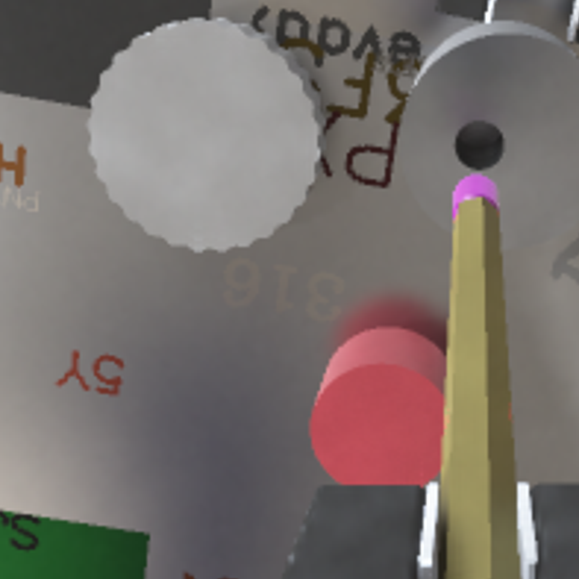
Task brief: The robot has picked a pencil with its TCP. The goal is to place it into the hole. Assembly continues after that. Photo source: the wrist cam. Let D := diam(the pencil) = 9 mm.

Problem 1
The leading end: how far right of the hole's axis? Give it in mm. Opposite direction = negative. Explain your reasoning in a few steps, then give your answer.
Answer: Leading end at (476, 194), hole at (479, 145)
Gap along the axis ≈ 44.8 mm
Pushed straight in, it lands at (475, 156)
Its miss has a component of 3.8 px left
Scale that way ≈ 4.19 px/mm
Offset = 3.8 / 4.19 = 0.9 mm
Answer: -0.9
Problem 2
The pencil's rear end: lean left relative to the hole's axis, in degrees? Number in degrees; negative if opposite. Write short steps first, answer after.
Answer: Leading end at (476, 194)
50 mm back along its center line: (476, 283)
If it were straight, that would be at (476, 258)
The difference has a component of 0.2 px left
At about 6.12 px/mm, that's 0.2 / 6.12 = 0.0 mm
Its rear end leans asin(0.0 / 50) = 0° that way
Answer: 0
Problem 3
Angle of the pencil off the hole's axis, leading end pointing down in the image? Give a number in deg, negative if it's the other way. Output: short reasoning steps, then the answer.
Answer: Leading end at (476, 194)
50 mm back along its center line: (476, 283)
If it were straight, that would be at (476, 258)
The difference has a component of 25.9 px down in the image
At about 5.9 px/mm, that's 25.9 / 5.9 = 4.4 mm
Its rear end leans asin(4.4 / 50) = 5° that way, so its leading end points up in the image
Answer: -5
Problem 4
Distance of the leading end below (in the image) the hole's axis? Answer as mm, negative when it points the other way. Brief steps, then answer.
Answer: Leading end at (476, 194), hole at (479, 145)
Gap along the axis ≈ 44.8 mm
Pushed straight in, it lands at (475, 156)
Its miss has a component of 10.8 px down in the image
Scale that way ≈ 4.17 px/mm
Offset = 10.8 / 4.17 = 2.6 mm
Answer: 2.6
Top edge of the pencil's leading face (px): (476, 178)
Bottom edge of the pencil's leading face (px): (476, 211)
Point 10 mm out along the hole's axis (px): (479, 152)
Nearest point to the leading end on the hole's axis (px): (480, 182)
